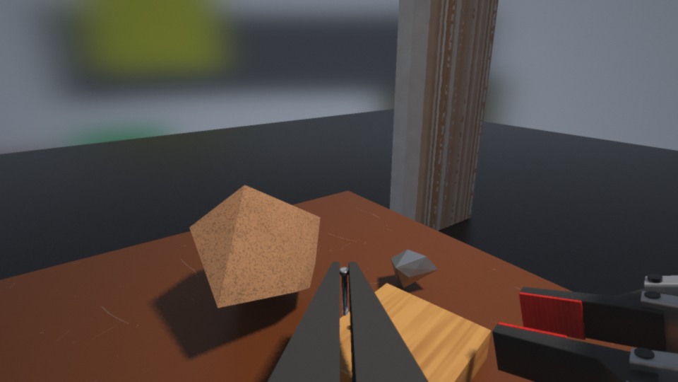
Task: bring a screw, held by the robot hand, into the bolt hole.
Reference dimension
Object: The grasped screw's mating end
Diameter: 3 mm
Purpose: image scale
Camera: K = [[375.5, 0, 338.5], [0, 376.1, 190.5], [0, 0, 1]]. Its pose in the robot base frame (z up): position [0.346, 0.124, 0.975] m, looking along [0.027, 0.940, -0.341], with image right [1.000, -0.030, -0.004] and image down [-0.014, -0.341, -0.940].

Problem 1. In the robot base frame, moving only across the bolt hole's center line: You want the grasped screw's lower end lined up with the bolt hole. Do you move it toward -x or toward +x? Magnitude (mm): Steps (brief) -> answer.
Move to the right ≈ 2.4 mm, along [1.00, -0.05, 0.00]
Move further from the camera ≈ -0.1 mm, along [0.05, 1.00, 0.00]
x: 2.4 × 1.0 + -0.1 × 0.05 = 2.4 mm
=> +x, 2.4 mm

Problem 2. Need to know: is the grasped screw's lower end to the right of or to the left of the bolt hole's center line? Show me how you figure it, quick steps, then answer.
Tip at (344, 314), bolt hole at (349, 327)
Gap along the axis ≈ 8.4 mm
Pushed straight in, it lands at (344, 327)
Its miss has a component of 4.7 px to the left
Scale that way ≈ 1.92 px/mm
Offset = 4.7 / 1.92 = 2.4 mm
=> left

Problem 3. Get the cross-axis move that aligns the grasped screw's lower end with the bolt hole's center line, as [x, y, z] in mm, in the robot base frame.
[2.4, -0.2, 0.0]

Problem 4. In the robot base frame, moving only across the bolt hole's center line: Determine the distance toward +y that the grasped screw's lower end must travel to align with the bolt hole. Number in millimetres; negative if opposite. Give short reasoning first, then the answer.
Move to the right ≈ 2.4 mm, along [1.00, -0.05, 0.00]
Move further from the camera ≈ -0.1 mm, along [0.05, 1.00, 0.00]
y: 2.4 × -0.05 + -0.1 × 1.0 = -0.2 mm
=> -0.2

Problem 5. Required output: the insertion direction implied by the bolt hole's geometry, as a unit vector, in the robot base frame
[0.00, 0.00, -1.00]

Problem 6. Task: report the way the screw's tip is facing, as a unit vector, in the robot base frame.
[0.02, 0.03, -1.00]

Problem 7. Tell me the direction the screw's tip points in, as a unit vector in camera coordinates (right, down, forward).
[0.02, 0.93, 0.37]

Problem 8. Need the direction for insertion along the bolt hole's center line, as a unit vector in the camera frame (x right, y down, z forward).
[0.00, 0.94, 0.34]

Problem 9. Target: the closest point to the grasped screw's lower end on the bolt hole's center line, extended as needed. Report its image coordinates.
(349, 314)
